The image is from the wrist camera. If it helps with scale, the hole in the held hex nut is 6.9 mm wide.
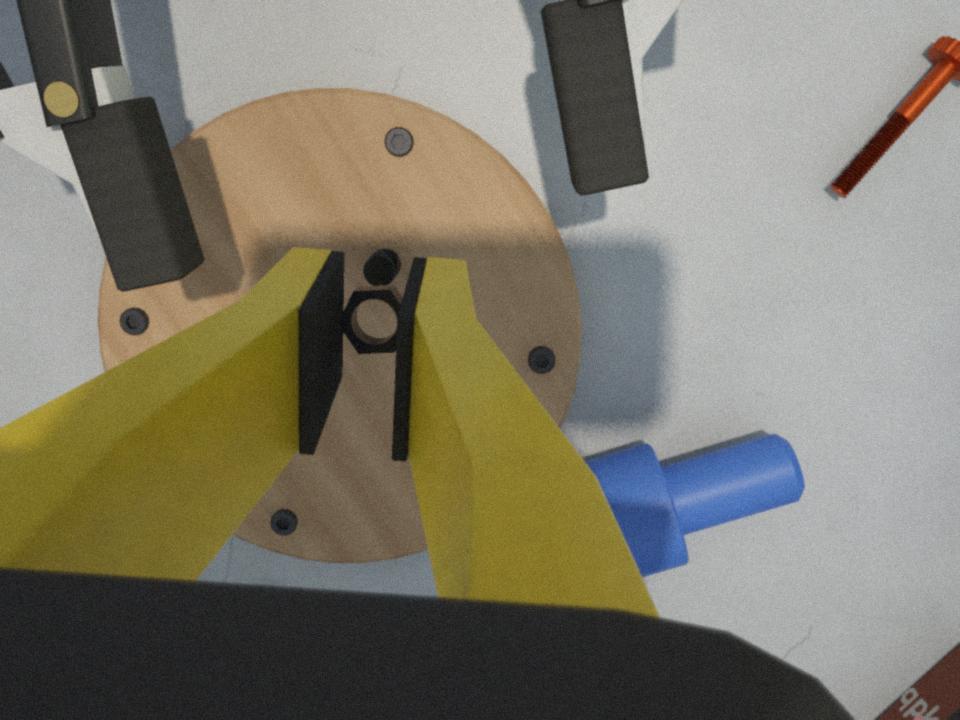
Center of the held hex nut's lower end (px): (378, 316)
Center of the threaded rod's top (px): (379, 271)
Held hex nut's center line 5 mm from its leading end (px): (374, 321)
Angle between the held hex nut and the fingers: 11°
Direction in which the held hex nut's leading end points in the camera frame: [0.03, -0.22, 0.98]
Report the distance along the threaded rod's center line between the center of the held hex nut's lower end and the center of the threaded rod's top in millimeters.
Hard to tell when looking along the axis: probably 15 to 33 mm. A look from the side would help.
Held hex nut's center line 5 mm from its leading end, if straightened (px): (375, 322)
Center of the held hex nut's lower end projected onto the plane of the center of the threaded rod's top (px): (393, 293)
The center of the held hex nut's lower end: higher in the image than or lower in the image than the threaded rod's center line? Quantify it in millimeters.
Lower, 4 mm
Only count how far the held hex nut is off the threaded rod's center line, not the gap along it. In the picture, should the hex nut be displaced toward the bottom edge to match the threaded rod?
No
